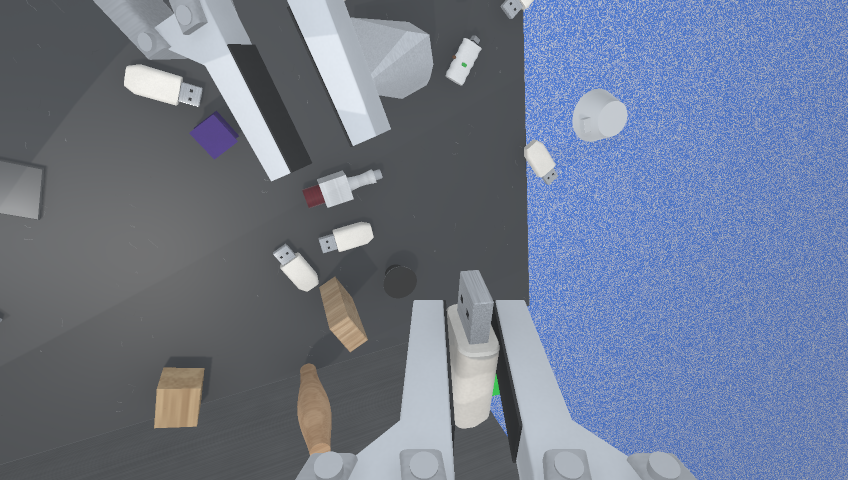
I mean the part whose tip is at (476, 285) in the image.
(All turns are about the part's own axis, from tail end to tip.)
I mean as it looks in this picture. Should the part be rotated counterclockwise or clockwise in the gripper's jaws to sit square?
clockwise
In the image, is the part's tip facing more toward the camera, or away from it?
toward
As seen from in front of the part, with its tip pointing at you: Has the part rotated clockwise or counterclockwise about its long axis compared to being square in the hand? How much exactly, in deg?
counterclockwise, 10°
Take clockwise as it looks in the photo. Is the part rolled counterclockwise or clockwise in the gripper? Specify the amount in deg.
counterclockwise, 10°
